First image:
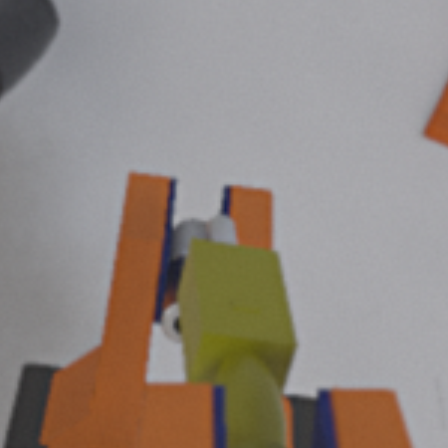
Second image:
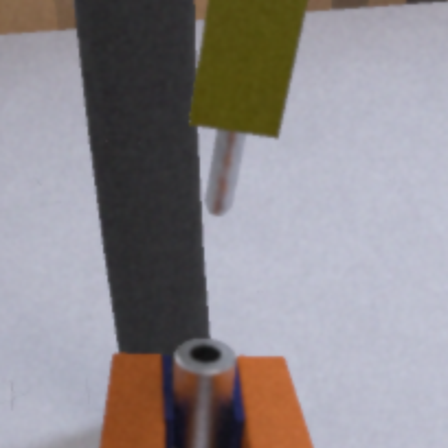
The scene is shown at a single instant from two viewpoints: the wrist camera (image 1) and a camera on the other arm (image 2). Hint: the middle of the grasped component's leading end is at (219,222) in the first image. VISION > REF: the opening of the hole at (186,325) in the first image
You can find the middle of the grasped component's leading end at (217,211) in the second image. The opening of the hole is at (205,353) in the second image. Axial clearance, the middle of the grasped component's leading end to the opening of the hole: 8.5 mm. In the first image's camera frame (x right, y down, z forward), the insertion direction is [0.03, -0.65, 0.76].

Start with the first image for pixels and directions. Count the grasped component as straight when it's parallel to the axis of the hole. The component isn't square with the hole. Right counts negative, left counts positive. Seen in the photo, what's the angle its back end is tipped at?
-6°
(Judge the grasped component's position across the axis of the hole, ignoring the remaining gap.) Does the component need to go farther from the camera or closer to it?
Farther from the camera, by 24.1 mm.
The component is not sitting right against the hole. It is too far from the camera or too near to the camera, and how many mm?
Too near to the camera, by 24.1 mm.
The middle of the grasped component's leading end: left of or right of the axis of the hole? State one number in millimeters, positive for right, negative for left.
3.9
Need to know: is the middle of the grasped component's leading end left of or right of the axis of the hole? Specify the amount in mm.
right, 3.9 mm
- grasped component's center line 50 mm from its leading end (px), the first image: (251,435)
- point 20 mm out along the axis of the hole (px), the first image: (180,400)
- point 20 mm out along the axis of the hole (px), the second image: (215,218)
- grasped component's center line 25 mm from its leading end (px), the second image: (248,39)
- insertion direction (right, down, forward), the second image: [-0.02, 0.78, 0.63]
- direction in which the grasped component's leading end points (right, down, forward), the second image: [-0.13, 0.79, 0.61]
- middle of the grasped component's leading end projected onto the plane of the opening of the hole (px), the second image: (213,262)
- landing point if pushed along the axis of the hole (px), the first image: (221,194)
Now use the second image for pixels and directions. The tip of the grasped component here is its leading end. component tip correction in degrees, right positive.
6
